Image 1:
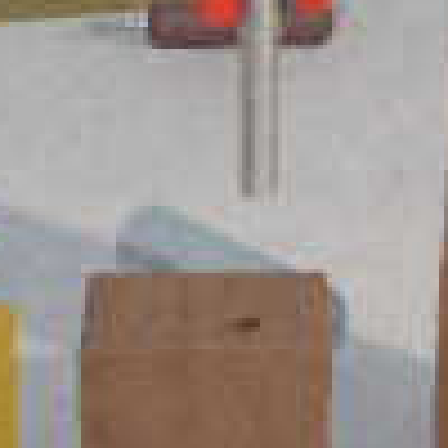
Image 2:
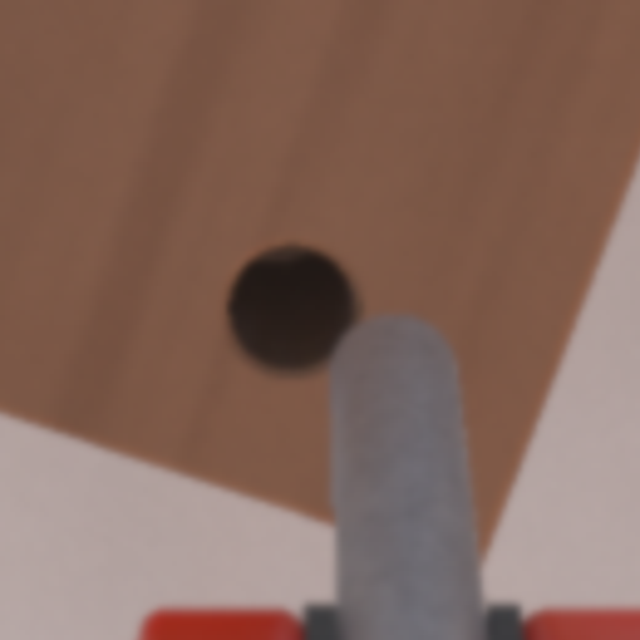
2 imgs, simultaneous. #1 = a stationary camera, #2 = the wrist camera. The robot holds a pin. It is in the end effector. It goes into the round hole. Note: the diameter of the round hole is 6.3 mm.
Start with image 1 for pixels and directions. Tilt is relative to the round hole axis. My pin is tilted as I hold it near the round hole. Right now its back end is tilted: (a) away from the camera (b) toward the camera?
b

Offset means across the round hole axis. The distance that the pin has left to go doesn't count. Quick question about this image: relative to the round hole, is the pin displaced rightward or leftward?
It's displaced rightward.

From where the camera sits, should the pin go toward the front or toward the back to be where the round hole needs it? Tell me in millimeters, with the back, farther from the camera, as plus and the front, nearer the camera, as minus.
-3 mm

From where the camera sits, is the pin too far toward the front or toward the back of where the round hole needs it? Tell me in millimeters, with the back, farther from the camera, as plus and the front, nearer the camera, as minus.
+3 mm
